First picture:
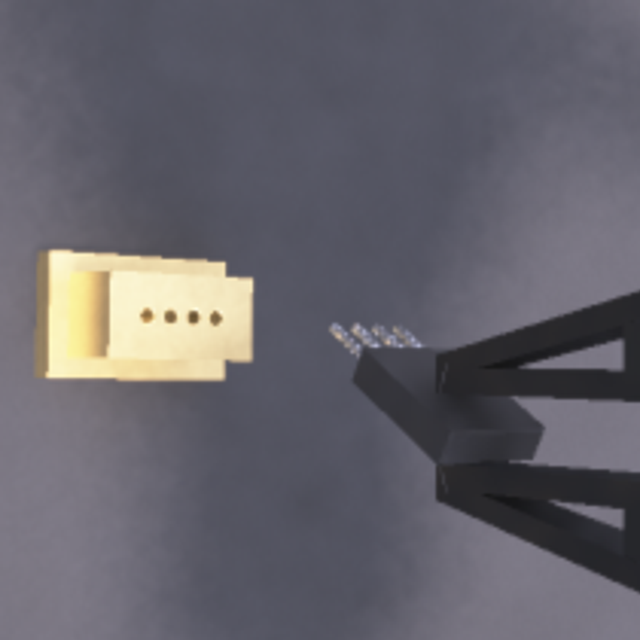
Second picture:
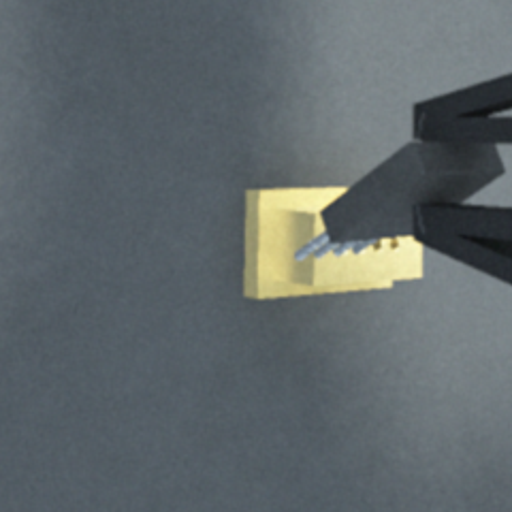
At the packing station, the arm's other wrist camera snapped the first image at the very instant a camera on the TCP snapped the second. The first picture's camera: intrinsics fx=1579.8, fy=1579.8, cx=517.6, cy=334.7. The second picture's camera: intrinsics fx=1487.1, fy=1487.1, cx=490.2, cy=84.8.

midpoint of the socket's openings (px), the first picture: (183, 317)
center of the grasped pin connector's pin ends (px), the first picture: (366, 328)
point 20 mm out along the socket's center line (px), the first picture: (308, 315)
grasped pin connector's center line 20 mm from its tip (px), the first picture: (482, 436)
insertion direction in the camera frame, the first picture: [-0.70, 0.00, 0.72]
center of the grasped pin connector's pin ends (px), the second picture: (327, 253)
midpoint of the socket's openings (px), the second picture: (369, 245)
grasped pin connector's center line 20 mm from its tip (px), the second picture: (448, 165)
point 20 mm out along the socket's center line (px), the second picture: (492, 260)
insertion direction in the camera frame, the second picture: [-0.70, 0.00, 0.72]
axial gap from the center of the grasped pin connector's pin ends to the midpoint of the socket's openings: 10 mm
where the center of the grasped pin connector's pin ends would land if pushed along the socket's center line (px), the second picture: (267, 245)
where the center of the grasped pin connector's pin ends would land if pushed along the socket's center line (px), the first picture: (303, 328)

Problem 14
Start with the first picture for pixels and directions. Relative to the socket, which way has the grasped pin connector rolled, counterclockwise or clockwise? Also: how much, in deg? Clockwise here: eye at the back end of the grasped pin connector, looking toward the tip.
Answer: counterclockwise, 1 degree

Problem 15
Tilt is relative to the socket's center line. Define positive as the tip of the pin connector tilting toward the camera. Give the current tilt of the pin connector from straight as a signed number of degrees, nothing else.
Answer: -3

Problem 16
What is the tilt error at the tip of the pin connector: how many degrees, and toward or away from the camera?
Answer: 3° away from the camera

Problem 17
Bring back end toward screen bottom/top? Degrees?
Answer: Toward screen top, 29°

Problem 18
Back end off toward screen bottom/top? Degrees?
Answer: Toward screen bottom, 29°

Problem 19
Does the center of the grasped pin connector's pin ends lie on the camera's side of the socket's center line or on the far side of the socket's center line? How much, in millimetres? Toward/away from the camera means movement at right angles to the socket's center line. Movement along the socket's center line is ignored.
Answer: far side, 14 mm

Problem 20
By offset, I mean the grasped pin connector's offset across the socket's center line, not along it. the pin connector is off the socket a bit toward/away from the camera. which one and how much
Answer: away, 14 mm

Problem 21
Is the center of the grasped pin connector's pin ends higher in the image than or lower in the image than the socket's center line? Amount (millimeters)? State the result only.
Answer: lower, 1 mm

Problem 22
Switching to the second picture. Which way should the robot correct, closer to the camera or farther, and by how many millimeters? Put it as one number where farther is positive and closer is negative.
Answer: +14 mm
